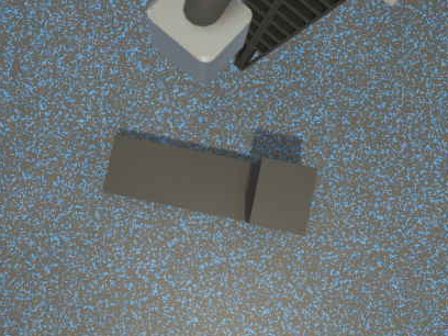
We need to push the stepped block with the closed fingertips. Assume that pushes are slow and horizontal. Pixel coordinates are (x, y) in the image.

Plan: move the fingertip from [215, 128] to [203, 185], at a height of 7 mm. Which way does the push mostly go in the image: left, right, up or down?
down

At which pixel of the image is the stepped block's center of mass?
[233, 188]

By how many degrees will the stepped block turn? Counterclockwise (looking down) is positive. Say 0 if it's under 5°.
25
